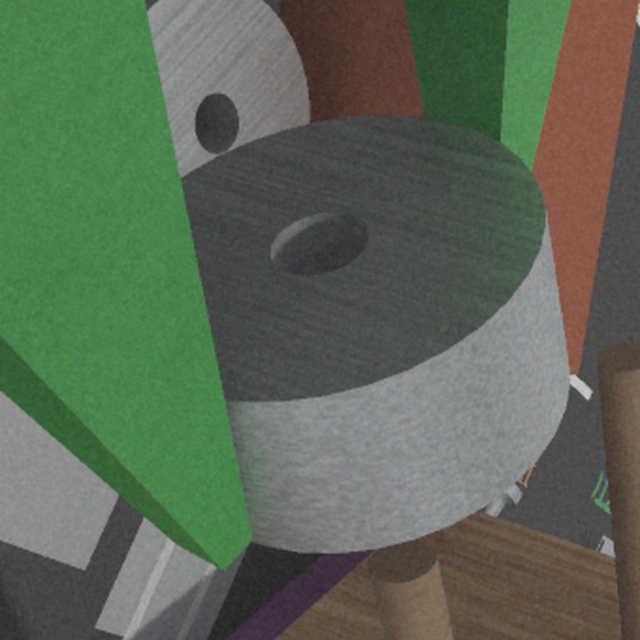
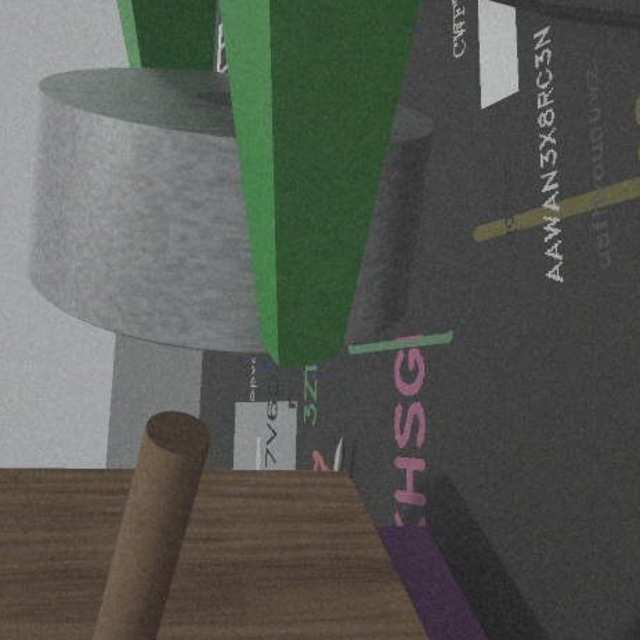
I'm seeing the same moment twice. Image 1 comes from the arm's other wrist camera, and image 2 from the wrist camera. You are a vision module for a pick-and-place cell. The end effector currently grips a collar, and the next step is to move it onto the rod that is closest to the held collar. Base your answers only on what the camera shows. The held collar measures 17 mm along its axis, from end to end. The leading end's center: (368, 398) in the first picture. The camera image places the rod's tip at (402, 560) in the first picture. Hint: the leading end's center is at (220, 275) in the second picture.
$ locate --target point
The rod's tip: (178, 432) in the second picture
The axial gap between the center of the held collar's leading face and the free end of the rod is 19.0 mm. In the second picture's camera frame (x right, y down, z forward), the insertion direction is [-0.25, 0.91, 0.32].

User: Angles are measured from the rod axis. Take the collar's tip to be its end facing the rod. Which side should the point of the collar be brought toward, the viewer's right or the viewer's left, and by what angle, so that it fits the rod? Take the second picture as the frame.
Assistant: The viewer's left, 8°
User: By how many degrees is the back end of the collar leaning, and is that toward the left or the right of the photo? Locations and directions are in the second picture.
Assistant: 8°, toward the left.
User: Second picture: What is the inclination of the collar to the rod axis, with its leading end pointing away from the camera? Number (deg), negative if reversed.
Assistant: -8
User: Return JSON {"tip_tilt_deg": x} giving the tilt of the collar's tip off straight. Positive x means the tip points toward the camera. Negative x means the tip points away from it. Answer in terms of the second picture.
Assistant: {"tip_tilt_deg": 8}
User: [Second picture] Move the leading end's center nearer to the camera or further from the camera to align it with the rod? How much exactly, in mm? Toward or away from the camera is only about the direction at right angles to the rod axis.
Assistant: further, 0.2 mm
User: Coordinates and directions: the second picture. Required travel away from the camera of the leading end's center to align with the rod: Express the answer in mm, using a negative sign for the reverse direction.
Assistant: 0.2
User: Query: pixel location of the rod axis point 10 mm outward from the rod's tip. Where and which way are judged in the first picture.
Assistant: (384, 479)
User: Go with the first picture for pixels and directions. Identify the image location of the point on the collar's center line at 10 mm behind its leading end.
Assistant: (342, 313)
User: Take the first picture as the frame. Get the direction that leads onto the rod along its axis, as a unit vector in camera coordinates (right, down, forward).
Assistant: [0.13, 0.79, 0.60]
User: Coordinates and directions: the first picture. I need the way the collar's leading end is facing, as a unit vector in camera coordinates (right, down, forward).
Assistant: [0.15, 0.65, 0.74]
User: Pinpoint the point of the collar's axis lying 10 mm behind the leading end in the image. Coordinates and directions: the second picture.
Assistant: (231, 176)
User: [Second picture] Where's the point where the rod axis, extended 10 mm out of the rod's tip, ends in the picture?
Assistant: (200, 351)
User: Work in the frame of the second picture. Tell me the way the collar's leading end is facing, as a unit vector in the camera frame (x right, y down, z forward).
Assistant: [-0.11, 0.97, 0.19]
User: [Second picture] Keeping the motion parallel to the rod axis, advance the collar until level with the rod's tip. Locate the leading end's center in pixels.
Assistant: (179, 433)
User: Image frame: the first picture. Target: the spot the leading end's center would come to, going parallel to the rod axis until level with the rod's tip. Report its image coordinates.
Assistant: (403, 559)
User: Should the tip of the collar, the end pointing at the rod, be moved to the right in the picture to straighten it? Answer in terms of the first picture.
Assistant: No
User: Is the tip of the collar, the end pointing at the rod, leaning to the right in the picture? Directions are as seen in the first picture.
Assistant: Yes
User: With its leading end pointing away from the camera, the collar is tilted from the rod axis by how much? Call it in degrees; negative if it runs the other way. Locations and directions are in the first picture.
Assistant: 11
